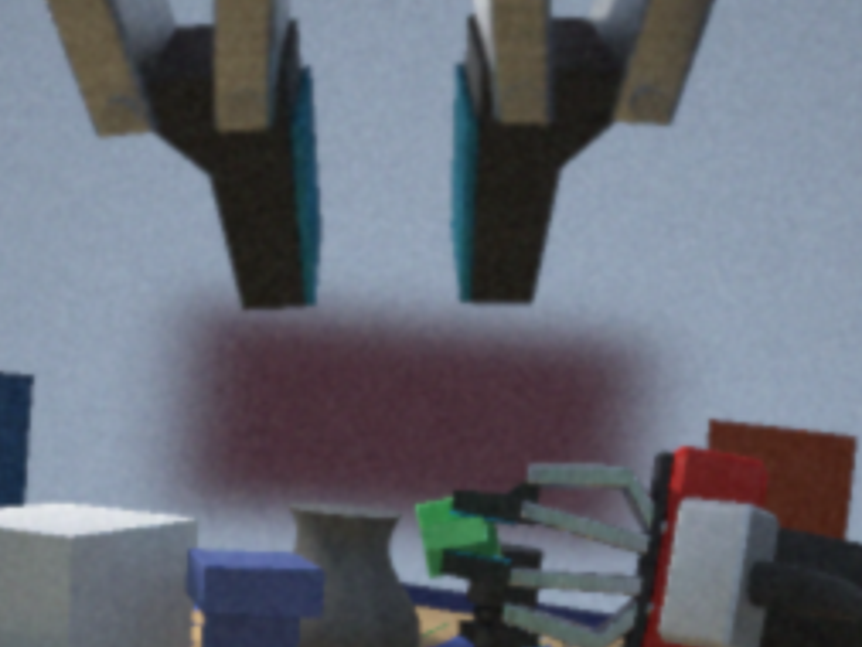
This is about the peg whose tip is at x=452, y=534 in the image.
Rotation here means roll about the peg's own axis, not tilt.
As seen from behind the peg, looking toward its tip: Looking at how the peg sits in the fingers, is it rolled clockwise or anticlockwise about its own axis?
clockwise
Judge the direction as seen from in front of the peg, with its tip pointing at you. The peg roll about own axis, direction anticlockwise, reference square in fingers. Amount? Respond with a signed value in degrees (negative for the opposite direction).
20
